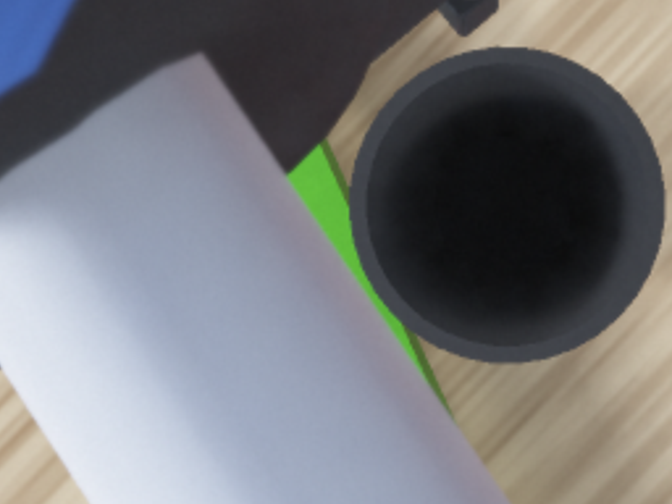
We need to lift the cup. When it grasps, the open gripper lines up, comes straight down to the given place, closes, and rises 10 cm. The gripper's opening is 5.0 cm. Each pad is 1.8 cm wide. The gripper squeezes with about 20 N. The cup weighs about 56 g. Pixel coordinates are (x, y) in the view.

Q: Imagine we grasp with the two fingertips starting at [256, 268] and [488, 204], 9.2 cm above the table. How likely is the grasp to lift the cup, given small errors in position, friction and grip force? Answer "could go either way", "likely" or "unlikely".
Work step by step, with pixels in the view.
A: Way in: clear.
The fingers overlap it by 0.7 cm from their tips.
Width at the pads: 0.5 cm
Once gripped, the pads press on it about 10° from head-on.
Weight: about 56 g
Center of mass: [504, 204], 3.0 cm horizontally from the middle of where it's gripped
The pads can hold that.
Answer: likely
